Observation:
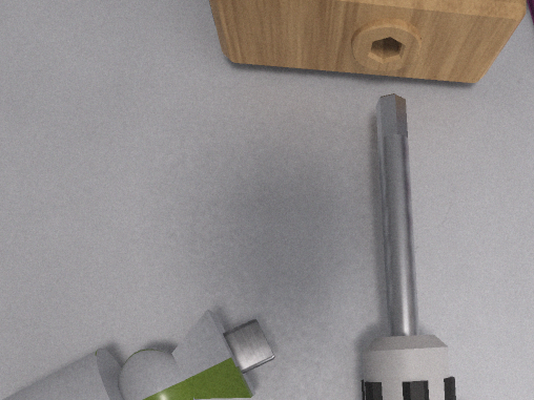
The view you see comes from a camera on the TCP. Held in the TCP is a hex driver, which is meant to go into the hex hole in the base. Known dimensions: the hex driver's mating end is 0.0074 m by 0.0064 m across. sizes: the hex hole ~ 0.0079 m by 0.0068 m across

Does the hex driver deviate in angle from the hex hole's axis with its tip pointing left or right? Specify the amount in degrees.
Left, 3°

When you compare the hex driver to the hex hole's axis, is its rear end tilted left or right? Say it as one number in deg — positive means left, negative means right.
-3

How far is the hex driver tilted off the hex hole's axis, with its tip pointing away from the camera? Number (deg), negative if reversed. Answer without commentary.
-1

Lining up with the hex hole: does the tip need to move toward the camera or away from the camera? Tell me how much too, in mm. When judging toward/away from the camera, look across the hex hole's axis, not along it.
Toward, 5 mm
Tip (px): (390, 100)
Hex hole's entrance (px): (386, 50)
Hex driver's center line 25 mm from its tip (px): (396, 203)
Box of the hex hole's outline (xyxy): [370, 39, 402, 61]
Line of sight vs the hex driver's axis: 62°

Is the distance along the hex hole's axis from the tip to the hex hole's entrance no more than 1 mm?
No
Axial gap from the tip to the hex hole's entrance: 9 mm
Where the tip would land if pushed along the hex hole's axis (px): (390, 64)
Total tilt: 3°
